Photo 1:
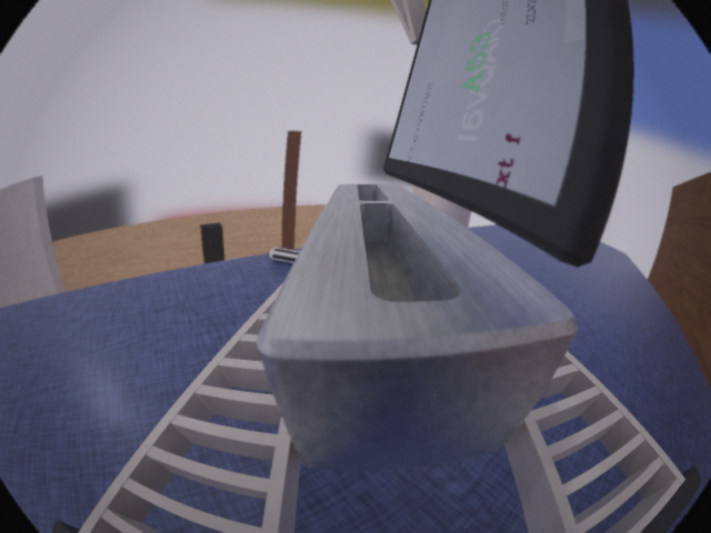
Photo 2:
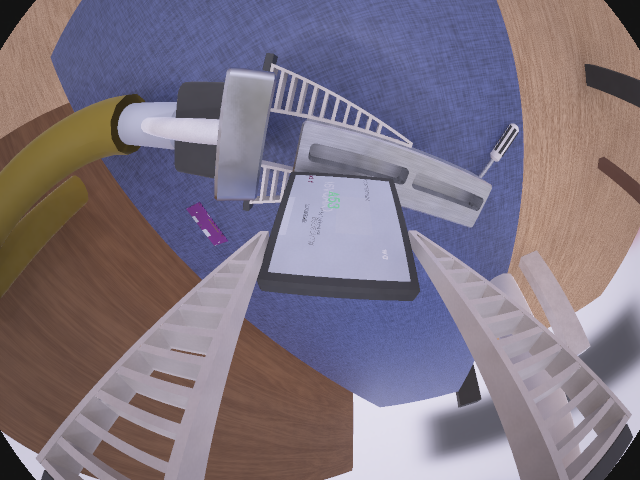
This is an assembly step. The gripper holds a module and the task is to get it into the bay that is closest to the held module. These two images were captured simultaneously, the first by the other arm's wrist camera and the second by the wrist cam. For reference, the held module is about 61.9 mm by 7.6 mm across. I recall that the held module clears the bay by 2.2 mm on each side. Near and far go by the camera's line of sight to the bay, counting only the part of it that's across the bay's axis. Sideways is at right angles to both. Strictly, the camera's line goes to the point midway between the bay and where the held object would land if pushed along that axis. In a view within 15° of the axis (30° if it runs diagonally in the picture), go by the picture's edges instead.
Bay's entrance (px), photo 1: (387, 227)
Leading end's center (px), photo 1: (444, 197)
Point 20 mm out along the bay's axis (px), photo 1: (389, 141)
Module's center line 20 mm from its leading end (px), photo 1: (471, 103)
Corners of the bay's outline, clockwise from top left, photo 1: (359, 203), (392, 203), (468, 299), (371, 303)
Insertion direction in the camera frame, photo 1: [0.01, 0.91, 0.41]
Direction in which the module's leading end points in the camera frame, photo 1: [-0.24, 0.88, 0.40]
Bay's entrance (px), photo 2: (360, 163)
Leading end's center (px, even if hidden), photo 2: (342, 178)
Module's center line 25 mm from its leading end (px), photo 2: (341, 203)
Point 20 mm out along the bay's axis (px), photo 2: (366, 173)
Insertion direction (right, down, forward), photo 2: [0.02, -0.55, 0.84]
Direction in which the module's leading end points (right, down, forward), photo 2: [0.08, -0.74, 0.67]
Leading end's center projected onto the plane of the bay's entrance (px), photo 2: (341, 174)
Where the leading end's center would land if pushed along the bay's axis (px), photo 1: (440, 240)
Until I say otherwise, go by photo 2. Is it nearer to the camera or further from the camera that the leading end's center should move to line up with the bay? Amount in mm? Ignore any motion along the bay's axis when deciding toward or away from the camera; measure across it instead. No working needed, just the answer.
Nearer, 1.8 mm
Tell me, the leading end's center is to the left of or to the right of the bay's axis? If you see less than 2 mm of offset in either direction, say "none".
Left
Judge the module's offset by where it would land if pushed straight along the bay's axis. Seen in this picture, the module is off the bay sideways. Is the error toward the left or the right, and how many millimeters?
Toward the left, 13.9 mm
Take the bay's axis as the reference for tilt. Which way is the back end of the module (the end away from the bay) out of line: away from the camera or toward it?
Away from the camera
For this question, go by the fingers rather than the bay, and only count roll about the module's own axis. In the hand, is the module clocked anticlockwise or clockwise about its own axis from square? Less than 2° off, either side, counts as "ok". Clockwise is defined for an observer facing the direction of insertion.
ok
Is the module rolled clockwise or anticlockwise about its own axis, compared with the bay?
Anticlockwise
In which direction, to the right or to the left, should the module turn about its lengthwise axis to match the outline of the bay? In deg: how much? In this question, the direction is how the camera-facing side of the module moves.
Right, 12°
